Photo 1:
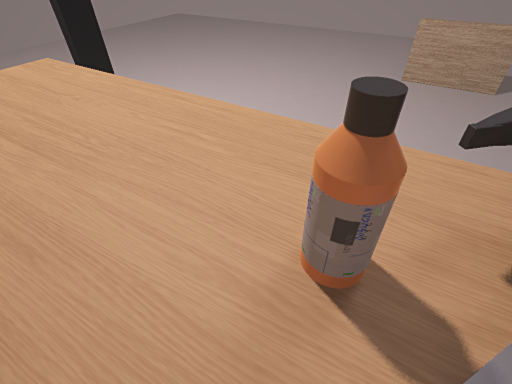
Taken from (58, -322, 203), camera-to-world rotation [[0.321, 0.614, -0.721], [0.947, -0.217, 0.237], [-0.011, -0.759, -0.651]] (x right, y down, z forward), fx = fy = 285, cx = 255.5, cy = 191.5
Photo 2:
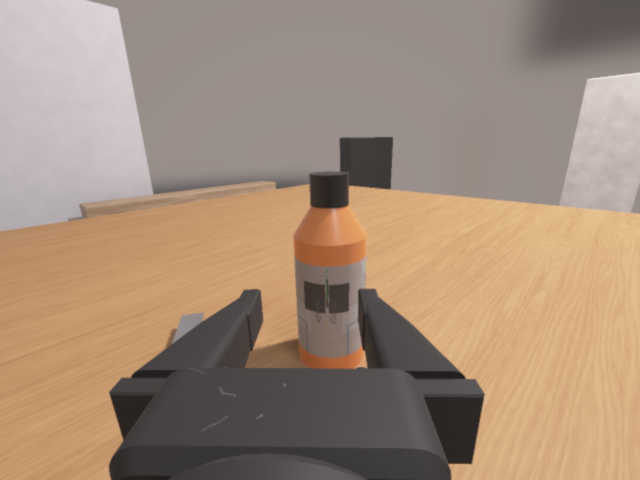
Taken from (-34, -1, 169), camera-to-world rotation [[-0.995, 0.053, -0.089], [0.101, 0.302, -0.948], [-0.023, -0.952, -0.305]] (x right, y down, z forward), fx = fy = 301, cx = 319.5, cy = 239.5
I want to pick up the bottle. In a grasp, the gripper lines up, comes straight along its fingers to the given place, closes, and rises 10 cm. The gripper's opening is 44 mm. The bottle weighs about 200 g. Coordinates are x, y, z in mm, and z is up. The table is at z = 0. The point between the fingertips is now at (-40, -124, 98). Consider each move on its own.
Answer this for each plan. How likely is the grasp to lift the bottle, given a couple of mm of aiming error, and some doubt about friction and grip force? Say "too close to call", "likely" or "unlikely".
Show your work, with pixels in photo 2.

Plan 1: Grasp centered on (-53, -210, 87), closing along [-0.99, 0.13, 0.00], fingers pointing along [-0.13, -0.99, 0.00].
Open fingertips: (290, 258) and (349, 257)
Their height above the table: 87 mm
Way in: a finger hits the bottle at (351, 256).
Answer: unlikely

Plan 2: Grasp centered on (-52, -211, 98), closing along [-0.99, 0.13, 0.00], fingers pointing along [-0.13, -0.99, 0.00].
Open fingertips: (287, 244) and (347, 243)
Their height above the table: 98 mm
Way in: a finger hits the bottle at (349, 262).
Answer: unlikely

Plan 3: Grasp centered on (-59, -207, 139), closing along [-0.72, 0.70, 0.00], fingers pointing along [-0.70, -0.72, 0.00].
Open fingertips: (303, 186) and (355, 191)
Their height above the table: 139 mm
Way in: clear.
The fingers overlap it by 6 mm from their tips.
They meet a corner or a slope.
That's too steep for friction to hold.
Answer: unlikely
